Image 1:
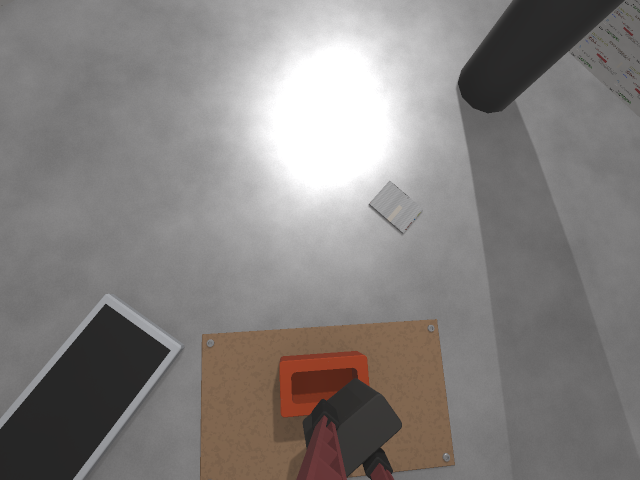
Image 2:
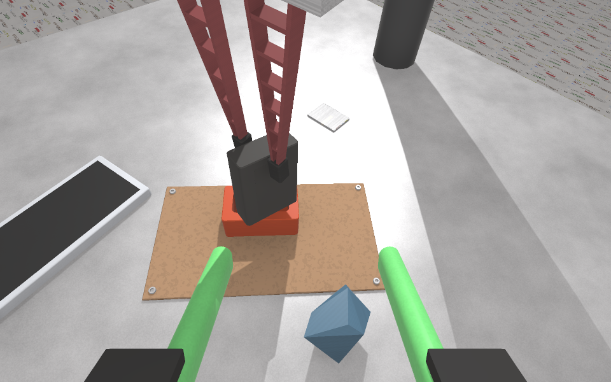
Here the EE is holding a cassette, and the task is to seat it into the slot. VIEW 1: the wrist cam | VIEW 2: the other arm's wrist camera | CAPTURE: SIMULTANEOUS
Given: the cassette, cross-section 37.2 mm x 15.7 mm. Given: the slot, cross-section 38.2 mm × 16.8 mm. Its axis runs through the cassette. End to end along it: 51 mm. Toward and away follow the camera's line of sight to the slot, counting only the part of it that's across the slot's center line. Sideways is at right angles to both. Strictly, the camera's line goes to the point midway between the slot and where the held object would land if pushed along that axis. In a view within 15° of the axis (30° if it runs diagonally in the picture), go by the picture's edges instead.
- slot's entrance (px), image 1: [325, 385]
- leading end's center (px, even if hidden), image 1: [337, 411]
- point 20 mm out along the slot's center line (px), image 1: [329, 394]
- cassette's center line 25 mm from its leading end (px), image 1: [345, 423]
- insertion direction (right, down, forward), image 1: [-0.10, 0.20, 0.97]
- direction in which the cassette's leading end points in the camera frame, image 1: [-0.09, 0.27, 0.96]
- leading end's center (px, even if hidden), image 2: [267, 205]
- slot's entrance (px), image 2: [260, 201]
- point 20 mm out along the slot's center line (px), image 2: [259, 183]
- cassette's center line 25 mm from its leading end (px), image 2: [265, 179]
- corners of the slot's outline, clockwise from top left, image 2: [233, 192], [288, 191], [289, 211], [231, 212]
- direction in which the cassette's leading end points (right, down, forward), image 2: [-0.04, 0.66, 0.75]
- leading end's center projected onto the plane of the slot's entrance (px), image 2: [267, 214]
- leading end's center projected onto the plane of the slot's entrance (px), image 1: [334, 405]

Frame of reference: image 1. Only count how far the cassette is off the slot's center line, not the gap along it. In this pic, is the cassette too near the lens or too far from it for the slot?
Too far

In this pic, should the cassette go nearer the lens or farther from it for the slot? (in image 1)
Nearer

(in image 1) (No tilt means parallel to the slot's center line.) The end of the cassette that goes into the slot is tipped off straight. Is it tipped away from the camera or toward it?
away

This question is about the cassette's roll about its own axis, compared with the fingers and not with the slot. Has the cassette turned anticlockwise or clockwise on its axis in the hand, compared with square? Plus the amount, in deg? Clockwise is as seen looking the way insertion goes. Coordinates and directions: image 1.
15° clockwise

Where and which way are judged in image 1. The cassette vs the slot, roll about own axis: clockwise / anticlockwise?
anticlockwise

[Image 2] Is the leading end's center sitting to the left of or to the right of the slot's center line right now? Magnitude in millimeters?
4 mm right
